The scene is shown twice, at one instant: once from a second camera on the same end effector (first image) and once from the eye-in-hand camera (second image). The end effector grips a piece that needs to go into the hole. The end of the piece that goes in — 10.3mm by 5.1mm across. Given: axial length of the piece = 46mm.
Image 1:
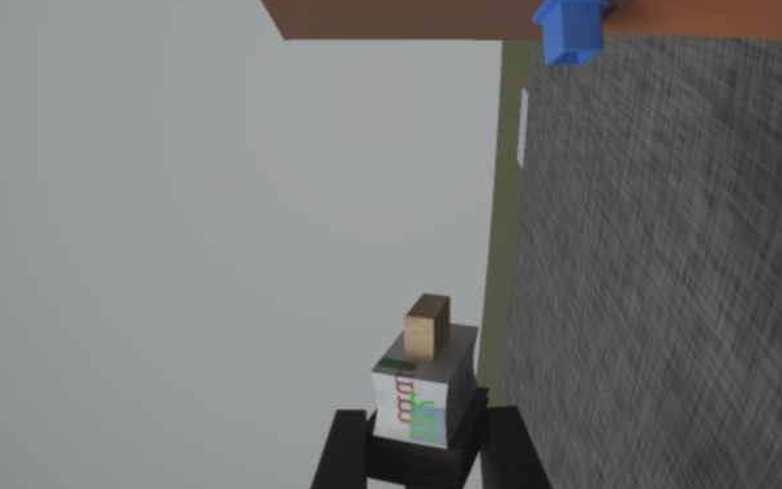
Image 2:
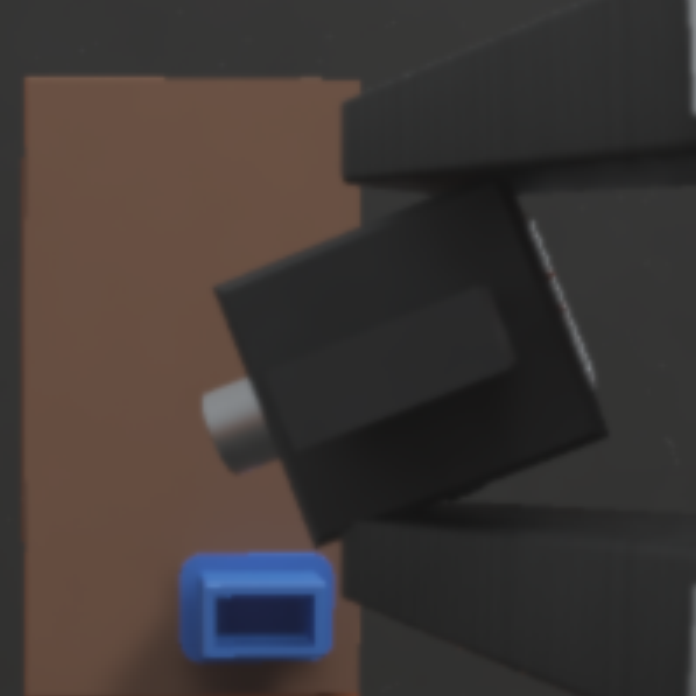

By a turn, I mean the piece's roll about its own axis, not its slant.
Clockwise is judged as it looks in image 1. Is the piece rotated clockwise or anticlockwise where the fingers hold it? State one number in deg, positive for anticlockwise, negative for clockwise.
-21
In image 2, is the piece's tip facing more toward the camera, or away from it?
Away
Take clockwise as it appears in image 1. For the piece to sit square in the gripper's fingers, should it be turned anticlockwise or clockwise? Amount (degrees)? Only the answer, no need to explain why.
Anticlockwise, 21°
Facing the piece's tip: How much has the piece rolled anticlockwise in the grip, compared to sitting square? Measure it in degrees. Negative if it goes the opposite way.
-21
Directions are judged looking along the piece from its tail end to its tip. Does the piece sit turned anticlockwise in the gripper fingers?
Yes
